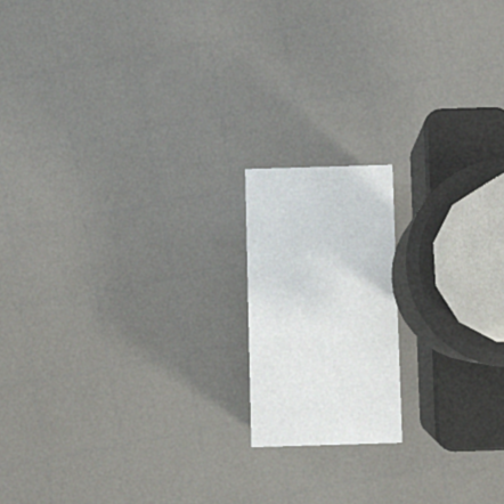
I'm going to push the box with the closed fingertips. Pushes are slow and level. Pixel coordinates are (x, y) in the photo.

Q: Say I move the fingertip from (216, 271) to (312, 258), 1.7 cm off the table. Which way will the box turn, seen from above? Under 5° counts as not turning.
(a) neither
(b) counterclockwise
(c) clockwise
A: c
